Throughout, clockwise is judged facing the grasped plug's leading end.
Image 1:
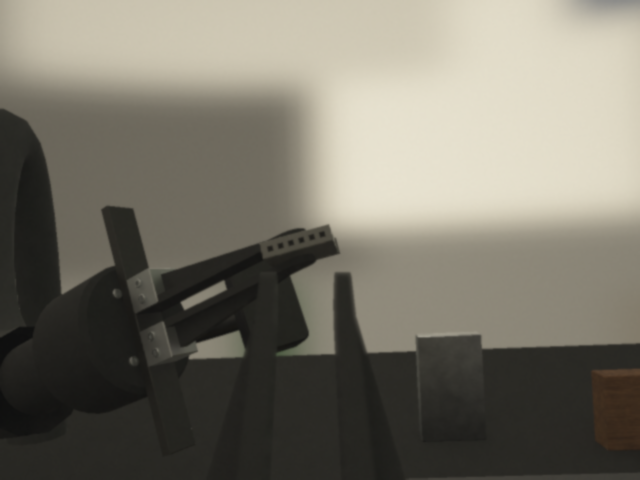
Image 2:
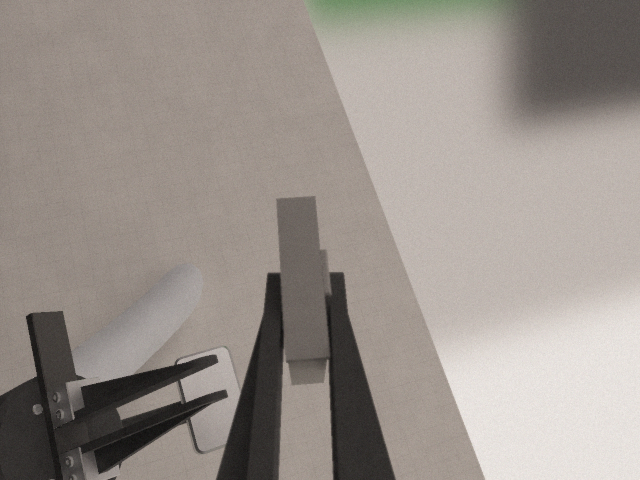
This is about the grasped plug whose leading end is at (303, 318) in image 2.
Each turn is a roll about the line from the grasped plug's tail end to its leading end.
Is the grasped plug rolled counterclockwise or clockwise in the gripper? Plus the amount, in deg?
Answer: clockwise, 4°
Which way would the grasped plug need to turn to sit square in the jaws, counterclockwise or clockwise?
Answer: counterclockwise
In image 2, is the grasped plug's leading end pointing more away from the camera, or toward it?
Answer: away
